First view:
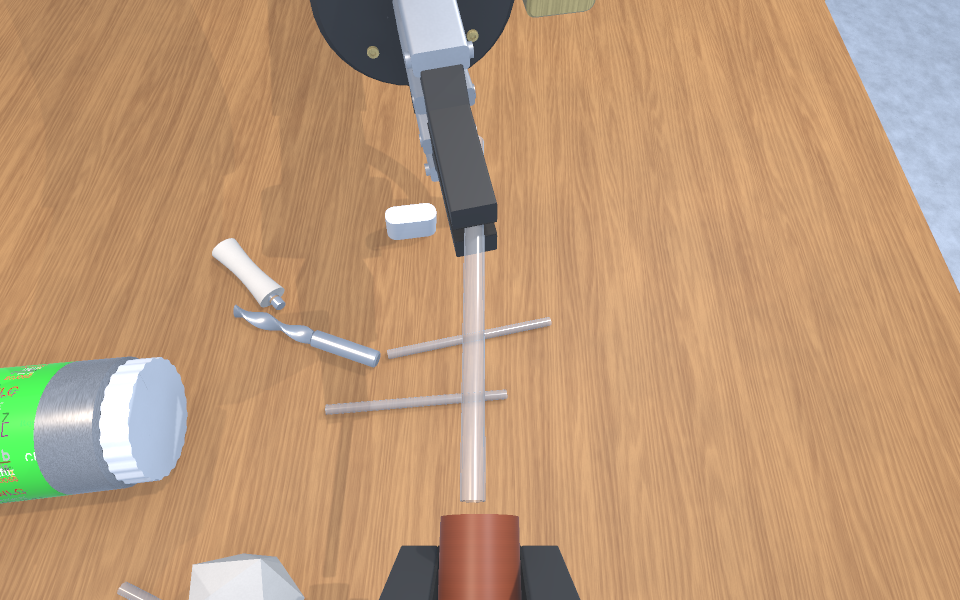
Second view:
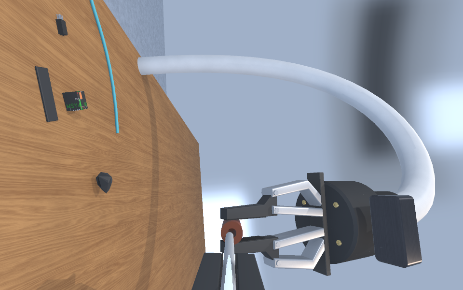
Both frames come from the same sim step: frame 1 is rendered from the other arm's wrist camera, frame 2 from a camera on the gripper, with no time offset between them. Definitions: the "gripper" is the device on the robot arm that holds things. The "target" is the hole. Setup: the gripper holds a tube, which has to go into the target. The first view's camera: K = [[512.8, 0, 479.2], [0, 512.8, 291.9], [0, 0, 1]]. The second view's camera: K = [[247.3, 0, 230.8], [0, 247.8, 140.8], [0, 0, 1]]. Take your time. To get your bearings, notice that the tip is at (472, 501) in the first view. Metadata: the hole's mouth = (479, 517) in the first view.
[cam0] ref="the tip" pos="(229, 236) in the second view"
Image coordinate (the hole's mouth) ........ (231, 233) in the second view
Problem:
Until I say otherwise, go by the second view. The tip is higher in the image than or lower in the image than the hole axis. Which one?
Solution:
lower
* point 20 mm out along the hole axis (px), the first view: (479, 424)
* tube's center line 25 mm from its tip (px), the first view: (473, 392)
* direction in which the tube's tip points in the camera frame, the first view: [0.00, 0.89, -0.46]
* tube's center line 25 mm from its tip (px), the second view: (229, 243)
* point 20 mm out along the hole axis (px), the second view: (231, 238)
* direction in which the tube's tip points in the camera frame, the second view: [0.00, 0.18, 0.98]
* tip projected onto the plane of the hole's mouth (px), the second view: (229, 235)
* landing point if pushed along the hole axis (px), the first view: (472, 517)

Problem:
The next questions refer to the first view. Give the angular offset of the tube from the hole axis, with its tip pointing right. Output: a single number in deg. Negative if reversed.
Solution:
0.0
